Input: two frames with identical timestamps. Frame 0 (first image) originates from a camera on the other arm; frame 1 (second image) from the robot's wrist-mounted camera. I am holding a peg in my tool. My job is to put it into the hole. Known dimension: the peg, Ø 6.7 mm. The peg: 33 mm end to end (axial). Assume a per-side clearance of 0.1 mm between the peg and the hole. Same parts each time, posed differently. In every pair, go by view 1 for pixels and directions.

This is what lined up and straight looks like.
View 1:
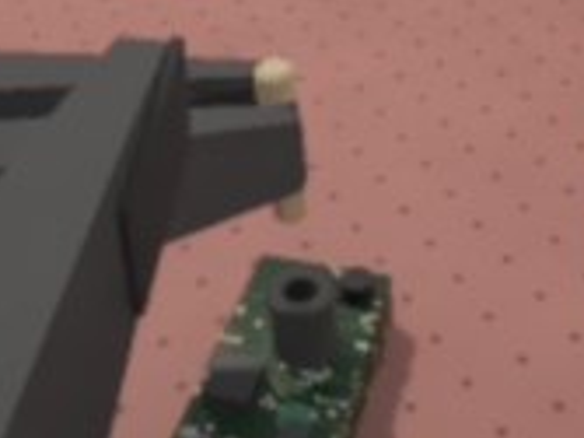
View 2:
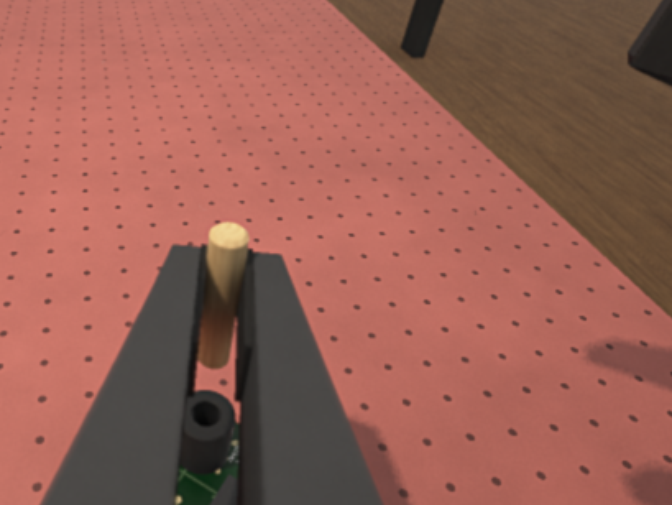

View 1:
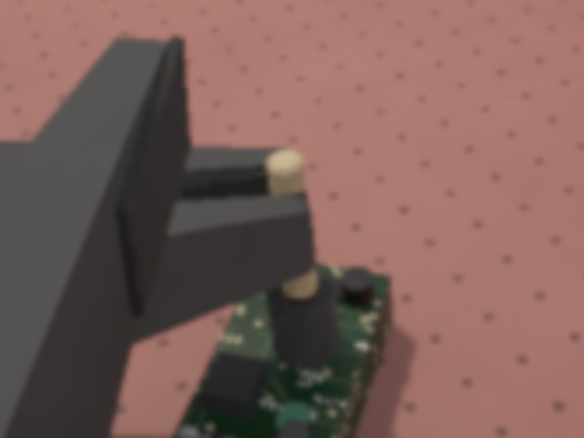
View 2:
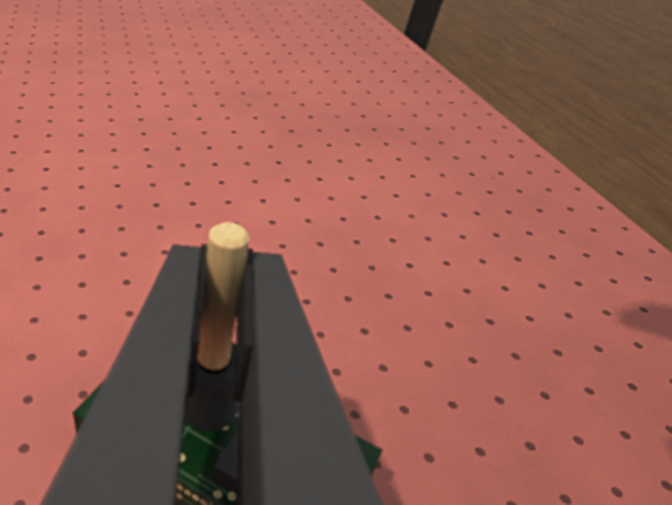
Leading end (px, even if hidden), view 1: [300, 289]
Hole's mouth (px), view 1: [300, 289]
